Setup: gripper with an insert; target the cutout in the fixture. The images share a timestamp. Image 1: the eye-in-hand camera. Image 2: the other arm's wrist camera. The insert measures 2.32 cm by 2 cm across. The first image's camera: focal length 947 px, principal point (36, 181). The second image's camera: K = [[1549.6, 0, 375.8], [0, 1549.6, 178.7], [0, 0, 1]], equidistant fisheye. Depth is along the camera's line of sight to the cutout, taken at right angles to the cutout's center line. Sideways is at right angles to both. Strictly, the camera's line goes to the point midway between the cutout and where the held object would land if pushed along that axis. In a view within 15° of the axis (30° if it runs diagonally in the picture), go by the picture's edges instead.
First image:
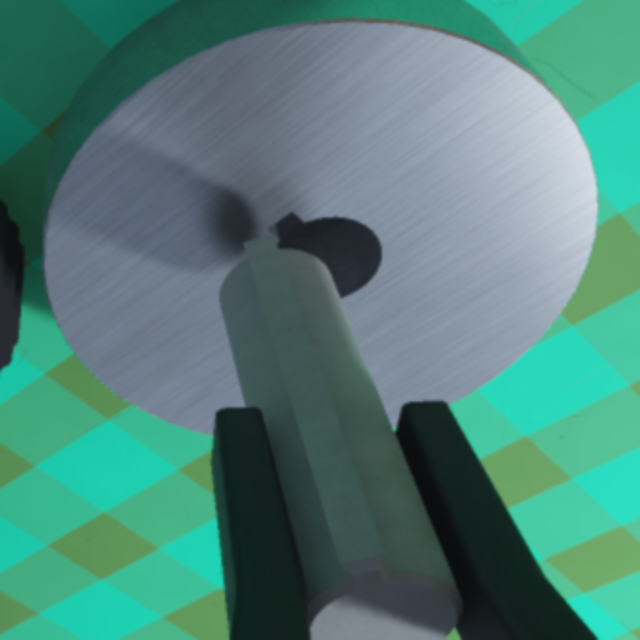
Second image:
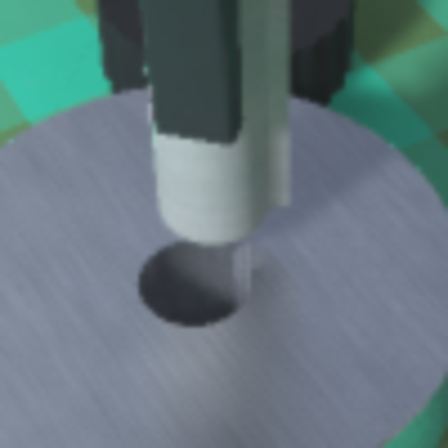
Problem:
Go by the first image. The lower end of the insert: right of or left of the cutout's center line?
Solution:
Left
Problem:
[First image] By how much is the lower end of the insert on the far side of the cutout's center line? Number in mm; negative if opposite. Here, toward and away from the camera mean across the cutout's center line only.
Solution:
-5
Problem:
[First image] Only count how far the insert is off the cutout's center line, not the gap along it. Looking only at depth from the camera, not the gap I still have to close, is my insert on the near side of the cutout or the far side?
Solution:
It's on the near side.
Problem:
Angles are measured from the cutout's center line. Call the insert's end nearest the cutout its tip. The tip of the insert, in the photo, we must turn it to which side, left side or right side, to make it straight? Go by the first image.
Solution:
right
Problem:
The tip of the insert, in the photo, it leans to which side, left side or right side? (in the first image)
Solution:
left
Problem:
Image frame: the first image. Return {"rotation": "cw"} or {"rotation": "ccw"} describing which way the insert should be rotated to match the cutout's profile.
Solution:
{"rotation": "ccw"}
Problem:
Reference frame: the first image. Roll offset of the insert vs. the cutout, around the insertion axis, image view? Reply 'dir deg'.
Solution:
cw 26
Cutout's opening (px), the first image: (325, 260)
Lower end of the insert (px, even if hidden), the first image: (274, 288)
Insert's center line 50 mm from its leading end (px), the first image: (353, 533)
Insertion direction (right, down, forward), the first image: [0.04, -0.57, 0.82]
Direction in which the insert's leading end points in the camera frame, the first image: [-0.01, -0.57, 0.82]
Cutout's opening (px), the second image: (194, 282)
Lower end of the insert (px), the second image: (214, 204)
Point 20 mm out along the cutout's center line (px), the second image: (190, 205)
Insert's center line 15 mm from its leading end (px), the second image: (211, 148)
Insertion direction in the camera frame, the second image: [-0.05, 0.70, 0.71]
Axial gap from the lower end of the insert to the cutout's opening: 9 mm
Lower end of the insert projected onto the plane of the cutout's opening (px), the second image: (215, 238)
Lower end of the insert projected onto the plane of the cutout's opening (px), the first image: (266, 256)
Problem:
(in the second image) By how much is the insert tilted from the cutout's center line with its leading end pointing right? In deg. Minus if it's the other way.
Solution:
1
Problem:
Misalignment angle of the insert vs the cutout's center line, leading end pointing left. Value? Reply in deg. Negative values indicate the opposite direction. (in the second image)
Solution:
-1
